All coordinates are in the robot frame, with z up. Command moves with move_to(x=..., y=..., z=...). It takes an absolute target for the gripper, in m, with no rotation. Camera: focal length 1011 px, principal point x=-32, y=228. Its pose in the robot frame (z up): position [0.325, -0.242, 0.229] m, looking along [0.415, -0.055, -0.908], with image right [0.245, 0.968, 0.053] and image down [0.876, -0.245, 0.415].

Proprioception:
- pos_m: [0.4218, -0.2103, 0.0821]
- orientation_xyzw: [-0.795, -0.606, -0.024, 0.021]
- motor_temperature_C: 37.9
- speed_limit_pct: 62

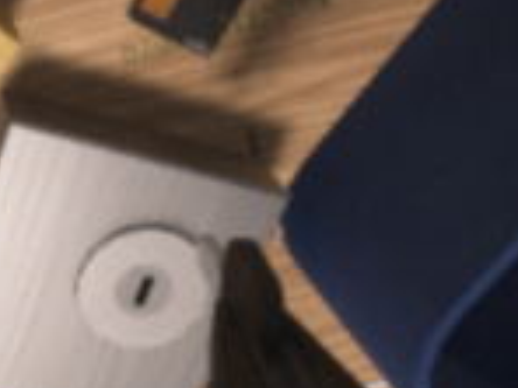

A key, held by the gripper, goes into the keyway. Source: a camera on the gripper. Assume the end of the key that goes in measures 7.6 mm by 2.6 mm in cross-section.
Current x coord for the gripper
0.4218

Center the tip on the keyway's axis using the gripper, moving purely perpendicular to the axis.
move_to(x=0.4429, y=-0.2215, z=0.0821)
